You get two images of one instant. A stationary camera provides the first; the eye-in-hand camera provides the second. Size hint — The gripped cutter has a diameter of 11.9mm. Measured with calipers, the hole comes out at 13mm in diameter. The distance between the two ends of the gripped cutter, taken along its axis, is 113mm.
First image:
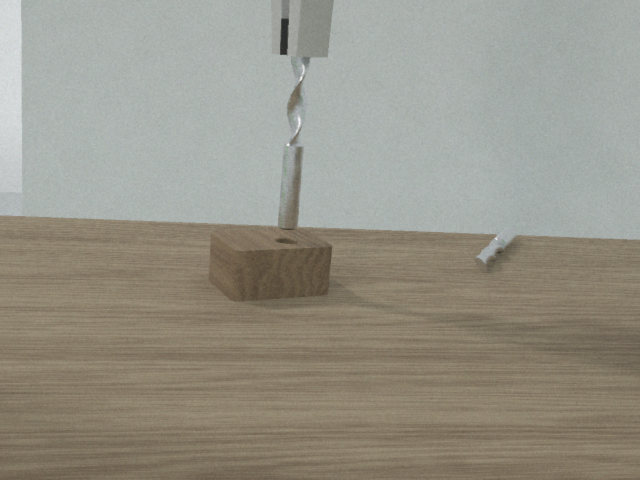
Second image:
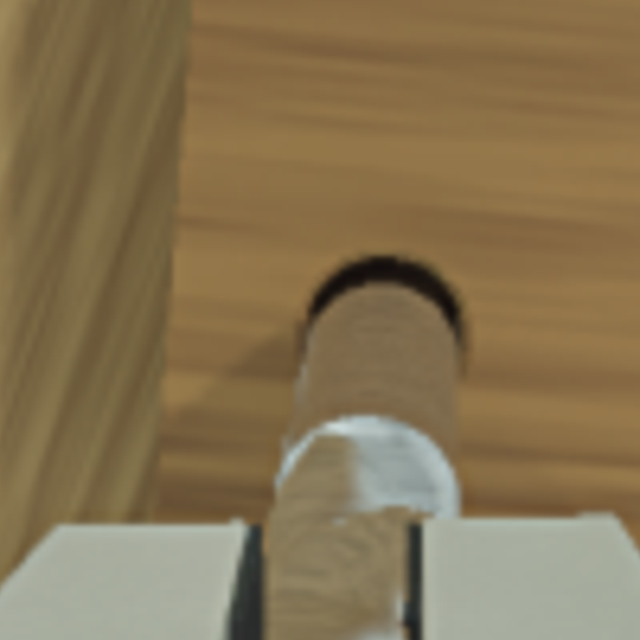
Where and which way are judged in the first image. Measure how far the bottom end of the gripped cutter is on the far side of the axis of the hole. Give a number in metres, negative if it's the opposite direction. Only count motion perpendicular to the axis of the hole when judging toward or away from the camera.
0.0001

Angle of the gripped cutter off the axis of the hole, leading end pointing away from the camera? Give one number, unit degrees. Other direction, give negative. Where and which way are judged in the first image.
0

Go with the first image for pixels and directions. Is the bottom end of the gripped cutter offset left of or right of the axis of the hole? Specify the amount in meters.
Right, 0.0001 m

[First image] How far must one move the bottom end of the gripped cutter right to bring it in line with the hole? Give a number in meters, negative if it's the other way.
-0.0001

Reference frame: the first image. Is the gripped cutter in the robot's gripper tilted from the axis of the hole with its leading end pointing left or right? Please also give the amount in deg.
0°
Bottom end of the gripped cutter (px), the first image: (287, 228)
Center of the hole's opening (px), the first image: (286, 240)
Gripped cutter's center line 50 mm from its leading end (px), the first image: (294, 144)
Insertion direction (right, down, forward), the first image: [-0.09, 0.96, 0.25]
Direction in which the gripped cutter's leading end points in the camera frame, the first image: [-0.09, 0.97, 0.24]
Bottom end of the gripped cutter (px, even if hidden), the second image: (382, 357)
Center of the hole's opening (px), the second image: (383, 337)
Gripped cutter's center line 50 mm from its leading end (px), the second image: (366, 509)
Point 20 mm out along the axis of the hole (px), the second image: (377, 386)
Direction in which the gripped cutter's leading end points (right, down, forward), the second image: [0.02, -0.31, 0.95]
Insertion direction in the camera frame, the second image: [0.02, -0.31, 0.95]
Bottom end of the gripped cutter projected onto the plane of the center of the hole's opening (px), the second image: (384, 339)
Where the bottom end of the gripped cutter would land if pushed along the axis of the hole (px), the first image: (286, 240)
